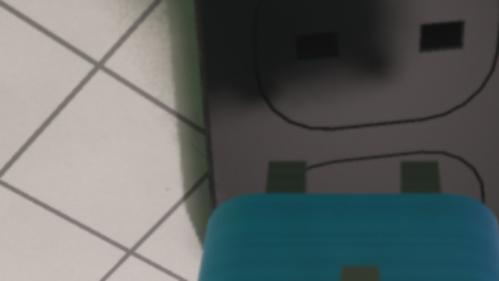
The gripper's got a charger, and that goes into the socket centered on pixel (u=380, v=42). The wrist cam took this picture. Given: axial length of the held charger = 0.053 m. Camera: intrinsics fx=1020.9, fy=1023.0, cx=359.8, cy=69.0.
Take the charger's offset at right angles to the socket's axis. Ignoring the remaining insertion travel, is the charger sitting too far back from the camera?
Yes.
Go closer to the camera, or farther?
Closer.
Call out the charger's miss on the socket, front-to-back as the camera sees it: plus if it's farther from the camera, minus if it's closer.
+12.6 mm
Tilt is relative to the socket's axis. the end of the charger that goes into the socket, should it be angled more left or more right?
left
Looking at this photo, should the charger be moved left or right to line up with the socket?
It should be moved right.
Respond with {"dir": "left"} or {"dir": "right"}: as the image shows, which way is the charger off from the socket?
{"dir": "left"}
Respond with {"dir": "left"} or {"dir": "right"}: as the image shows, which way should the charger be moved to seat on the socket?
{"dir": "right"}
